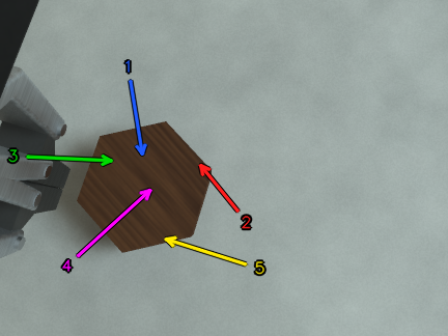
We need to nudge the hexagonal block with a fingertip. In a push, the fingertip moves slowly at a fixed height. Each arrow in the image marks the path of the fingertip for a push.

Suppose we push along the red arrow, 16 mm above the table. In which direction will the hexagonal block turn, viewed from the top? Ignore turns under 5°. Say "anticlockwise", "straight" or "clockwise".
anticlockwise
